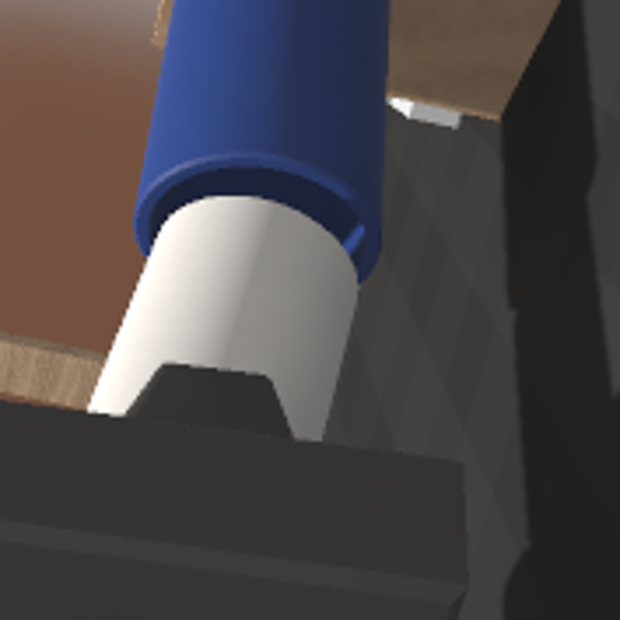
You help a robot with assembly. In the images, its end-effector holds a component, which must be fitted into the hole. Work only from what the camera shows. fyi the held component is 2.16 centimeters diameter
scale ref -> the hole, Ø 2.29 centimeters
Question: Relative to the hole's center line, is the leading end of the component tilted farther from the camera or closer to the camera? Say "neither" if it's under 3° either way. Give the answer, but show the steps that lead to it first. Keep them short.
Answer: If it were straight, the component would be seen about 52° from end-on
It's seen about 48° from end-on
Its tail end leans 52 - 48 = 4° closer to the camera, so its leading end points farther from the camera
Answer: Farther
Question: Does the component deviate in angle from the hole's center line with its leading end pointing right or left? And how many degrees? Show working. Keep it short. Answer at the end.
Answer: Leading end at (254, 273)
10 mm back along its center line: (231, 344)
If it were straight, that would be at (246, 352)
The difference has a component of 15.5 px left
At about 10.14 px/mm, that's 15.5 / 10.14 = 1.5 mm
Its tail end leans asin(1.5 / 10) = 9° that way, so its leading end points right
Answer: Right, 9°
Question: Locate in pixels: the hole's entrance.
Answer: (255, 239)
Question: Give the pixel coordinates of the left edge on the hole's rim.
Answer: (148, 227)
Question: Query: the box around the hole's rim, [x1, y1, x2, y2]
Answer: [148, 166, 365, 305]
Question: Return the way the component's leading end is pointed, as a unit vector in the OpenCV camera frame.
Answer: [0.29, -0.64, 0.71]
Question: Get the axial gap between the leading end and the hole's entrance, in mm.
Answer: 3.7 mm
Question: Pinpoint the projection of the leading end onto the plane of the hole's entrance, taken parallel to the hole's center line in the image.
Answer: (257, 246)
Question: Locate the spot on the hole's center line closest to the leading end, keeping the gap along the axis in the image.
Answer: (252, 267)
